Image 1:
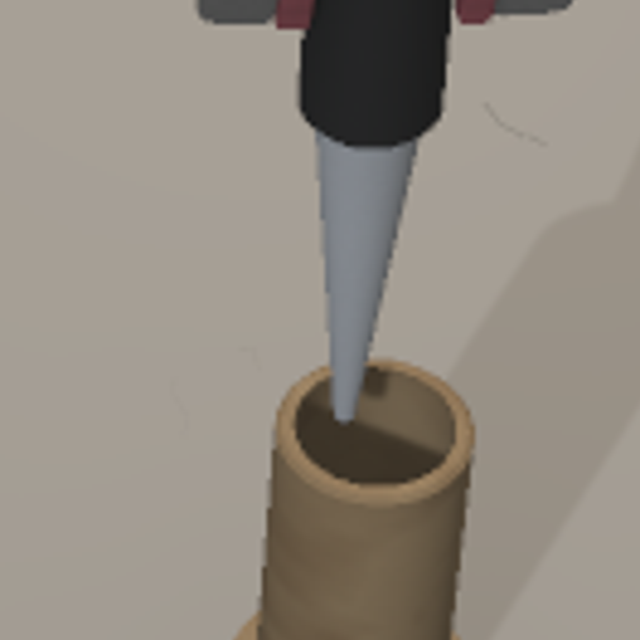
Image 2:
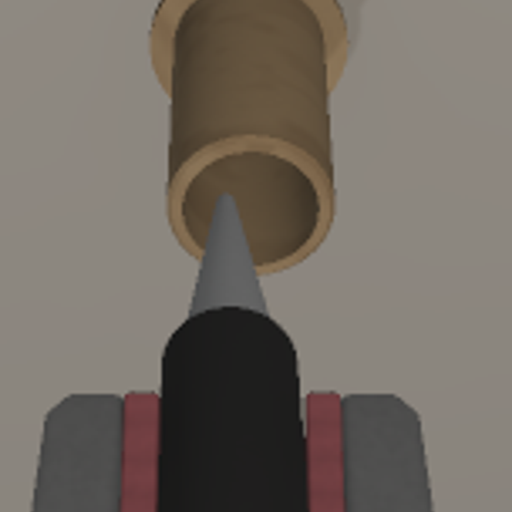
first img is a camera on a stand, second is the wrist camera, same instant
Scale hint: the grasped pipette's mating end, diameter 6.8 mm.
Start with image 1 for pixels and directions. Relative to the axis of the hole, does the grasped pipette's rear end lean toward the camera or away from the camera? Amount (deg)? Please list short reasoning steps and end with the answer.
Tip at (344, 414)
30 mm back along its center line: (375, 38)
If it were straight, that would be at (375, 80)
The difference has a component of 45.2 px away from the camera
At about 11.38 px/mm, that's 45.2 / 11.38 = 4.0 mm
Its rear end leans asin(4.0 / 30) = 8° that way, so its tip points toward the camera
=> Away, 8°
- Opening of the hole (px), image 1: (375, 426)
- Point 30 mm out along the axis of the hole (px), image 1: (408, 92)
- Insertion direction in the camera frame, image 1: [0.03, 0.65, 0.76]
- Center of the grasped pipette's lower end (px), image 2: (225, 201)
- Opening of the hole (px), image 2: (250, 210)
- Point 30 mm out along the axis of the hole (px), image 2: (253, 463)
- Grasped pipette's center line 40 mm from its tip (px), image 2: (232, 489)
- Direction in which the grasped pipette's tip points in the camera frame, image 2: [-0.01, -0.45, 0.89]
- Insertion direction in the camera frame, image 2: [0.00, -0.57, 0.82]
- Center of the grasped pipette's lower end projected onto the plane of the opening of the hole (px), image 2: (225, 200)
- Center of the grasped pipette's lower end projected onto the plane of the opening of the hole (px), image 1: (344, 417)

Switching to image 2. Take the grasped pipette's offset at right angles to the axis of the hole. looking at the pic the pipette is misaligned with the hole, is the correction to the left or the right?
to the right

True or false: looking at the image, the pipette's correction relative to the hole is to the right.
True
